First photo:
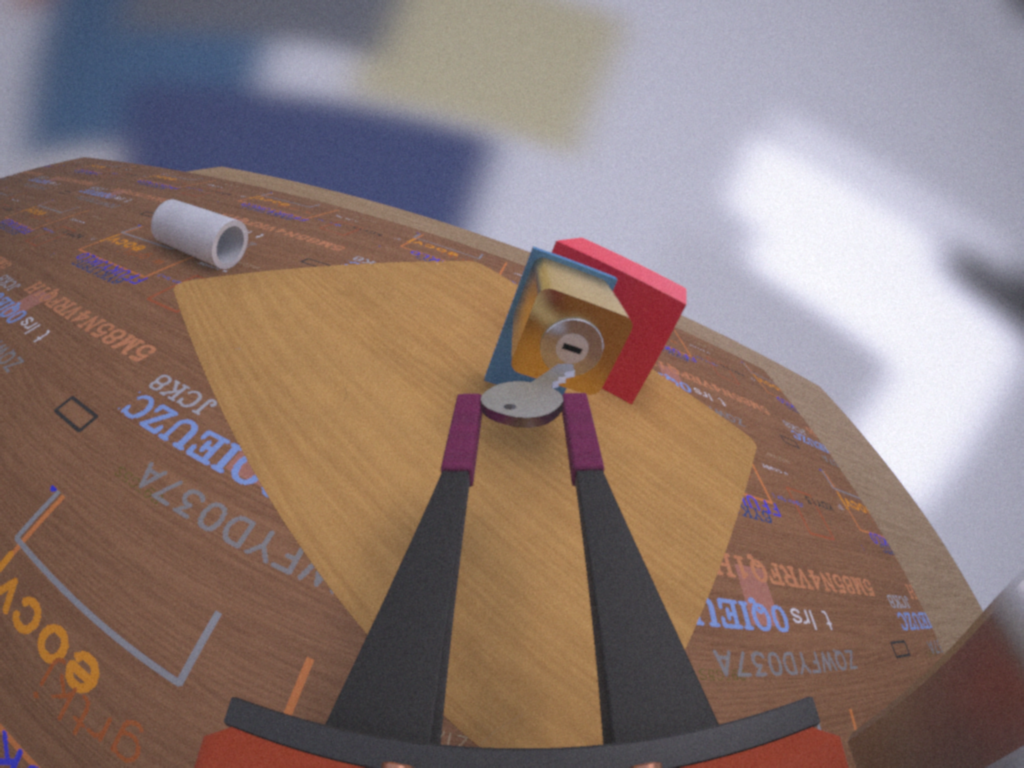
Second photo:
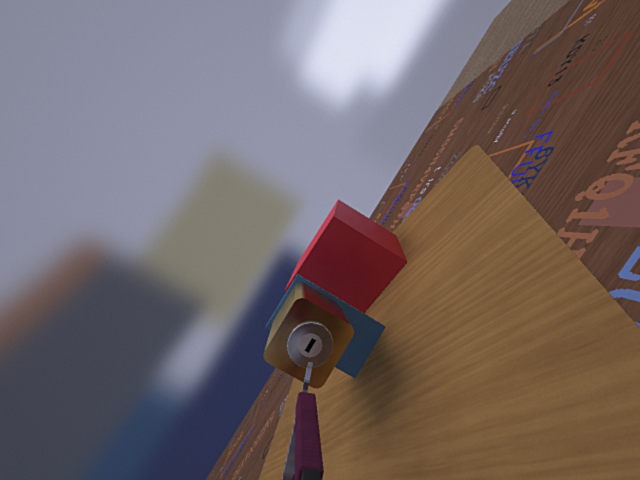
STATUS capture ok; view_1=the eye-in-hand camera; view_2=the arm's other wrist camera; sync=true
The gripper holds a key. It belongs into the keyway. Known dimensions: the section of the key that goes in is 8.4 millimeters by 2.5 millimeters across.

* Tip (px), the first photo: x=570, y=367
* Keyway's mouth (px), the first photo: x=572, y=348
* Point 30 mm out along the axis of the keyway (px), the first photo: x=580, y=384
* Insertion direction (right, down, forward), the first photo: [0.02, -0.51, 0.86]
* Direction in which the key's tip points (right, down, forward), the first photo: [0.52, -0.34, 0.78]
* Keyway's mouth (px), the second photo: x=310, y=345
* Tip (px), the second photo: x=310, y=363
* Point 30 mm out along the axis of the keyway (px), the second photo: x=313, y=371
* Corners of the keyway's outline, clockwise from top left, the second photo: x=312, y=337, x=316, y=340, x=308, y=353, x=304, y=350
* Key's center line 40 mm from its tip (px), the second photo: x=292, y=452
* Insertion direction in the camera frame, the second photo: [-0.08, -0.02, 1.00]
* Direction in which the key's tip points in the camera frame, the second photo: [0.15, -0.49, 0.86]
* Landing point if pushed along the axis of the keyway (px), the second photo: x=308, y=349
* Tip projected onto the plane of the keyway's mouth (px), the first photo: x=566, y=347
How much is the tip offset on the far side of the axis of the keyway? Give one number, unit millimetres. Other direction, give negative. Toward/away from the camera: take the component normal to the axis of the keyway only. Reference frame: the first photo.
-1.1
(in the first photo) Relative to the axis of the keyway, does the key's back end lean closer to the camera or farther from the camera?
Closer
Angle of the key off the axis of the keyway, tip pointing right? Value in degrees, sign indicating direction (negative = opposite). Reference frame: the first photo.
+27
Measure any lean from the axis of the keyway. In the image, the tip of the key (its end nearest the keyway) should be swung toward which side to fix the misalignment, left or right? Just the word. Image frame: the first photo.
left
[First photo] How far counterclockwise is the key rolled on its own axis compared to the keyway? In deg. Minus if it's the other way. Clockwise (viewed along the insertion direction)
+20
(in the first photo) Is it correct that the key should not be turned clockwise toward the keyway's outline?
No
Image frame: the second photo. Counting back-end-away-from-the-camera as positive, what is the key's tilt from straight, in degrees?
28 degrees
